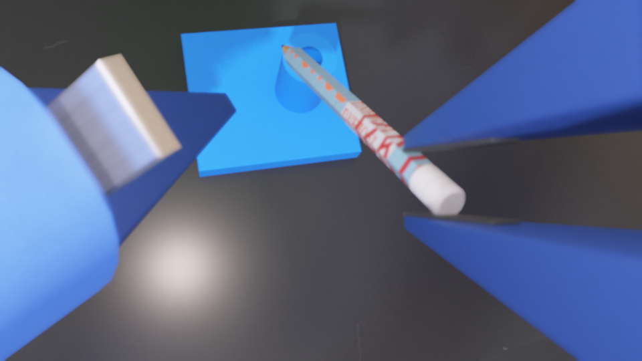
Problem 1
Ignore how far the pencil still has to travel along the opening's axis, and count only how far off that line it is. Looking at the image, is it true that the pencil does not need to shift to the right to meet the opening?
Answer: No
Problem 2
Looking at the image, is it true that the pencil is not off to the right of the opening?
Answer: Yes
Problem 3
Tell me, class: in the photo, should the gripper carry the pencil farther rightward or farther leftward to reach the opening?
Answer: It should carry it farther rightward.
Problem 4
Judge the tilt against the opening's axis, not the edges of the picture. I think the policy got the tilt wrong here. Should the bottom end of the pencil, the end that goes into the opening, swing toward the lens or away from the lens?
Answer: toward
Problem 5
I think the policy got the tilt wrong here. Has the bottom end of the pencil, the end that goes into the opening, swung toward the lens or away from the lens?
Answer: away
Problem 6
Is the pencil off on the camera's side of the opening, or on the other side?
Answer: the camera's side
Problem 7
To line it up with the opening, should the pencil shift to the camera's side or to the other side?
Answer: the other side
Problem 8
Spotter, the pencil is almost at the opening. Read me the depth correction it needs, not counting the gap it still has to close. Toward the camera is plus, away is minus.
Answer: -3 mm
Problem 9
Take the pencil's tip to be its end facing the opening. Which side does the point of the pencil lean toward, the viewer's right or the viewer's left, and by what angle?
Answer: The viewer's left, 22°
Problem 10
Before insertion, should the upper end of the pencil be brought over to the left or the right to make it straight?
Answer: left
